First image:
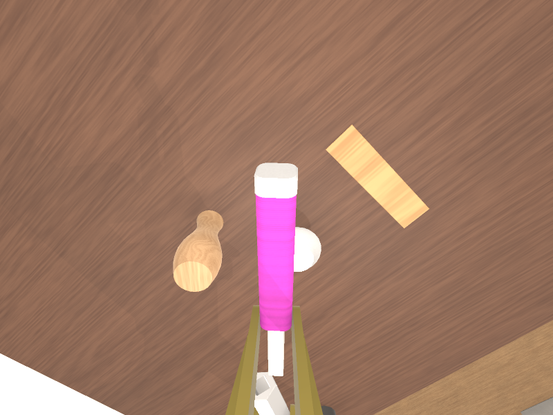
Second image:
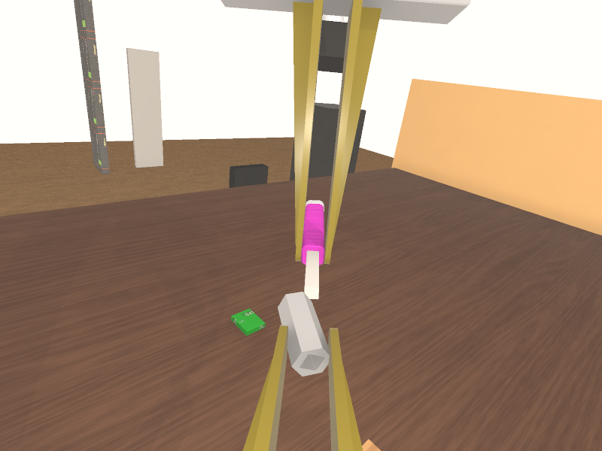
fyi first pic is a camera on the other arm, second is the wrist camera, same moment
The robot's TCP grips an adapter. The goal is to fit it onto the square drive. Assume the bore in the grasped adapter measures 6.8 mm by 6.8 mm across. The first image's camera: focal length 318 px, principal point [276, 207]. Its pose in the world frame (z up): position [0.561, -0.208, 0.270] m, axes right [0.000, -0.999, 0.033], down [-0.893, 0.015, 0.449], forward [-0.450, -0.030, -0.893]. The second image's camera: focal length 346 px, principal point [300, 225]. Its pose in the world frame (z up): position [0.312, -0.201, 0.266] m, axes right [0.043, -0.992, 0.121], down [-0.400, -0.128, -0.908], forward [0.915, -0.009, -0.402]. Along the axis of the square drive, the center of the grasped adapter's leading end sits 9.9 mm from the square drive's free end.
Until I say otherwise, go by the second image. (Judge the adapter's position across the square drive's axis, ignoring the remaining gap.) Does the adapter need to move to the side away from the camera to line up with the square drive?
Yes
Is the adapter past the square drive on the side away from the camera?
No
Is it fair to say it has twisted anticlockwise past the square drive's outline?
No
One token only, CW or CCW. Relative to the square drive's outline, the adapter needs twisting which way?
CCW
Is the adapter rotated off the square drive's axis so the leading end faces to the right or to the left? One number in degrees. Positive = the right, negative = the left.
-16
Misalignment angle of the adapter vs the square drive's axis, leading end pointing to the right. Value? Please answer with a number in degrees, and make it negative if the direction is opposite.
-16
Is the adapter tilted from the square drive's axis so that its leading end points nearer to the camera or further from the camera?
Nearer
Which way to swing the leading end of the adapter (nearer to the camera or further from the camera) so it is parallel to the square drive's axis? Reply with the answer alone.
Further
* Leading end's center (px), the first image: [260, 385]
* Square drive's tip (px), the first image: [276, 368]
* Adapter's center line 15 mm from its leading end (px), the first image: [270, 402]
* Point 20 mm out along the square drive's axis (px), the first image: [276, 395]
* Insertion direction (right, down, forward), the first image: [0.00, -0.87, -0.49]
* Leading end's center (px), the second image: [294, 304]
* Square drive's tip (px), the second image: [311, 293]
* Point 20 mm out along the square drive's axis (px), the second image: [310, 325]
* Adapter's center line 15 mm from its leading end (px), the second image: [302, 331]
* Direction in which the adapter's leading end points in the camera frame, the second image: [-0.22, -0.48, 0.85]
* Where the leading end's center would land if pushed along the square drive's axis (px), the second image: [296, 289]
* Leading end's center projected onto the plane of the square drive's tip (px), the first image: [260, 371]
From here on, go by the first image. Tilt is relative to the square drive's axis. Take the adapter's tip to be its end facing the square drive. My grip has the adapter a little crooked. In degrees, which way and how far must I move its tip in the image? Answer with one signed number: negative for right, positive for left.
-16°
